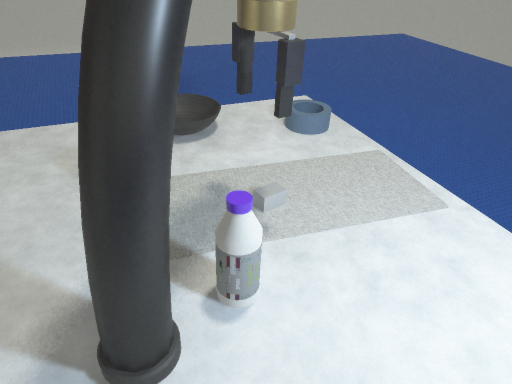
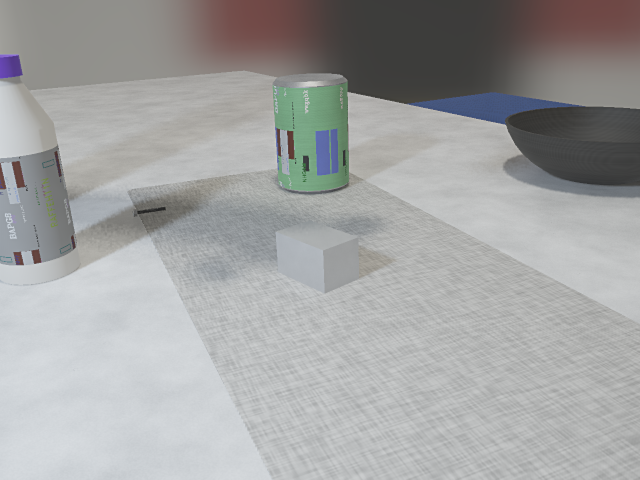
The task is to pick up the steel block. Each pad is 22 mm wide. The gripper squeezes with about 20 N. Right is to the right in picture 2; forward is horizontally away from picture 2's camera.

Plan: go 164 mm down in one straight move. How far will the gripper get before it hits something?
All the way
